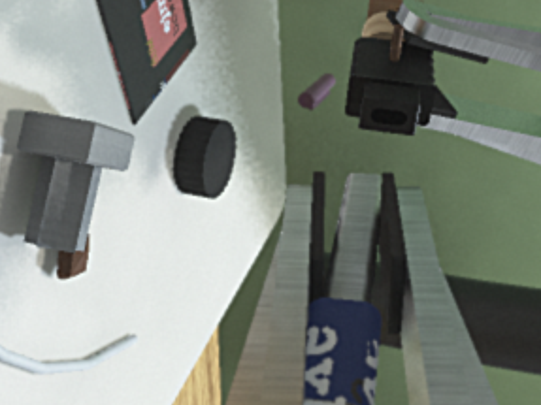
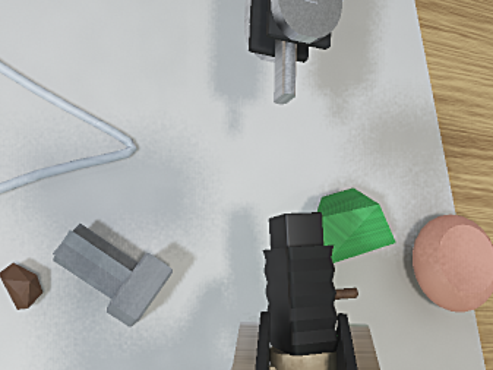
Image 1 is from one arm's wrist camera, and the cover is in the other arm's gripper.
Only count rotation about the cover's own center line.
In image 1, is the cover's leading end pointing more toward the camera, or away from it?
Toward

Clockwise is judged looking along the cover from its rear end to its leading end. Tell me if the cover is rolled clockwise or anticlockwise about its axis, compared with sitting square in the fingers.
Clockwise

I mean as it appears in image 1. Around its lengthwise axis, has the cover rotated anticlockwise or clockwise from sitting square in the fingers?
Anticlockwise

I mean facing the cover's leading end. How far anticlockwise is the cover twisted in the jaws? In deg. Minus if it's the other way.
17
